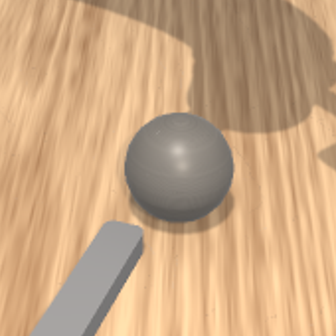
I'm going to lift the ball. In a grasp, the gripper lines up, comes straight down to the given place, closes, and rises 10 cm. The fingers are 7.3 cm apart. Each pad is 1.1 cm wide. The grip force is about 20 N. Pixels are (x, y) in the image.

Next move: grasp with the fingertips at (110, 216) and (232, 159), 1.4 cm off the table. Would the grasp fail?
No.
